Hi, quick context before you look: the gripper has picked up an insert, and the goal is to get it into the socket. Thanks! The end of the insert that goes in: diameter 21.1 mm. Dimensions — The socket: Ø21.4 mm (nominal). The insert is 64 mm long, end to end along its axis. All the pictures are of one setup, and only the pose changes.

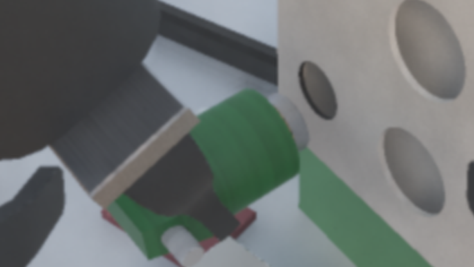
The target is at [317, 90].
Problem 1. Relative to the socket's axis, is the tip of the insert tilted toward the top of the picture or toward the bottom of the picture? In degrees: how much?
4° up
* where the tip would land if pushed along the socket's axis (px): [317, 107]
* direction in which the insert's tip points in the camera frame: [0.78, -0.46, 0.42]
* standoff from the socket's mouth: 11.2 mm

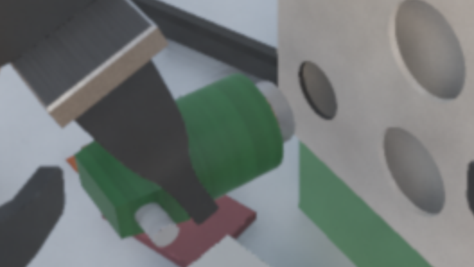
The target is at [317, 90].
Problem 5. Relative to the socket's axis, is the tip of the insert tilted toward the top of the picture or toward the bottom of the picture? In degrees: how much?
0°
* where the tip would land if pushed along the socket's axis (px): [317, 90]
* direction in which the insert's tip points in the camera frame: [0.81, -0.39, 0.44]
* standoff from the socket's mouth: 16.2 mm

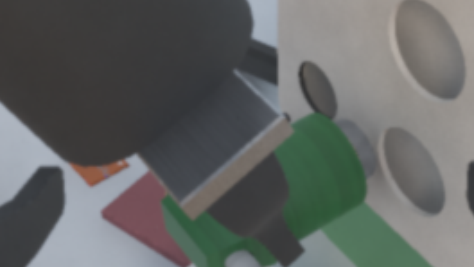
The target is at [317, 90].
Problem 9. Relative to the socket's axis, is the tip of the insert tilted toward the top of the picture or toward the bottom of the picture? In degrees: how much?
1° up
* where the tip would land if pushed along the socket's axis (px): [357, 146]
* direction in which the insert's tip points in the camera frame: [0.81, -0.42, 0.41]
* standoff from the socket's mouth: 0.5 mm

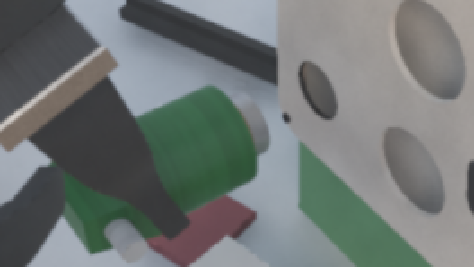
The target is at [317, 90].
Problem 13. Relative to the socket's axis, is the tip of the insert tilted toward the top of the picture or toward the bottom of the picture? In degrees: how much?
0°
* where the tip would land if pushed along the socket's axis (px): [317, 90]
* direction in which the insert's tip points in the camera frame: [0.81, -0.39, 0.44]
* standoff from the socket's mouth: 26.0 mm

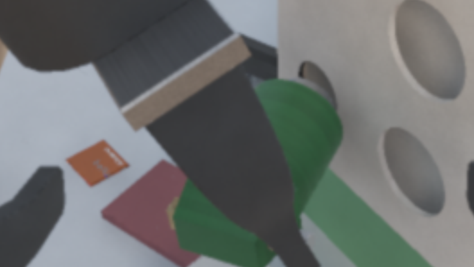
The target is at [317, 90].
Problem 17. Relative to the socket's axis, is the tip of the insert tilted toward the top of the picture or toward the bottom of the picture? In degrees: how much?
23° up
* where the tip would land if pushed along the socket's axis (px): [320, 95]
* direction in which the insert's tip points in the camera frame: [0.40, -0.63, 0.66]
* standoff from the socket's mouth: 5.6 mm

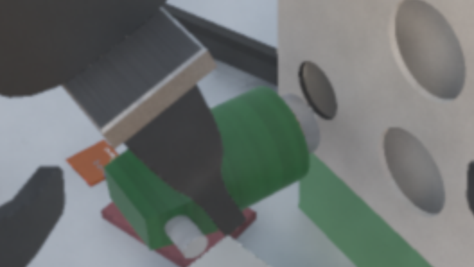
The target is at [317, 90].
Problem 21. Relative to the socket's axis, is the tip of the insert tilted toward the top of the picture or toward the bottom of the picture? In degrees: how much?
0°
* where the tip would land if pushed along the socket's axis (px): [325, 110]
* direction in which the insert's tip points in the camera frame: [0.81, -0.39, 0.44]
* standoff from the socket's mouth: 9.8 mm

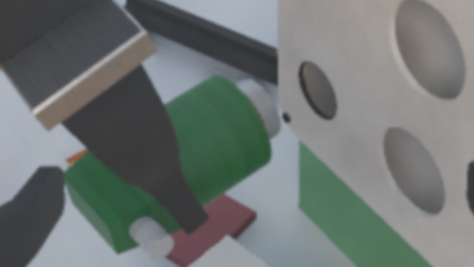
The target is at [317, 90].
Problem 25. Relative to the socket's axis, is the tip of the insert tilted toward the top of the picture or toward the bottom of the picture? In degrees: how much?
6° up
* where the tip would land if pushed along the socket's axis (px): [312, 82]
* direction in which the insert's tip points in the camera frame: [0.76, -0.49, 0.43]
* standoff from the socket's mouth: 20.7 mm
